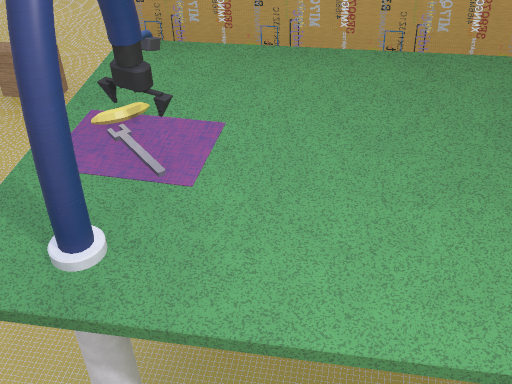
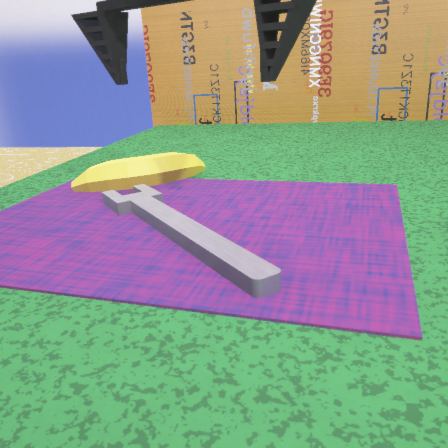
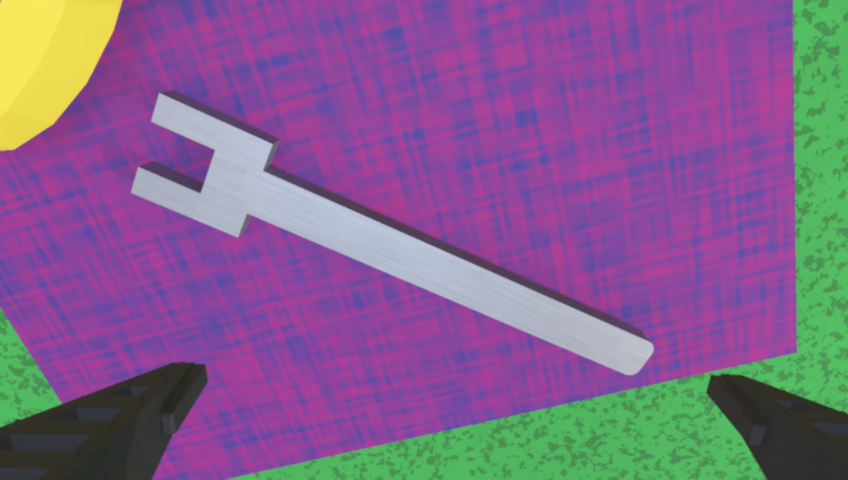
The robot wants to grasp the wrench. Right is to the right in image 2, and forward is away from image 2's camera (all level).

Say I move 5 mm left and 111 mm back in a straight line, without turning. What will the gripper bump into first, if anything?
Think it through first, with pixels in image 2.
Path of the gripper's tip: (186, 83) to (149, 100)
Height above the table: 93 mm to 93 mm
Nothing is in the way.
Answer: Nothing
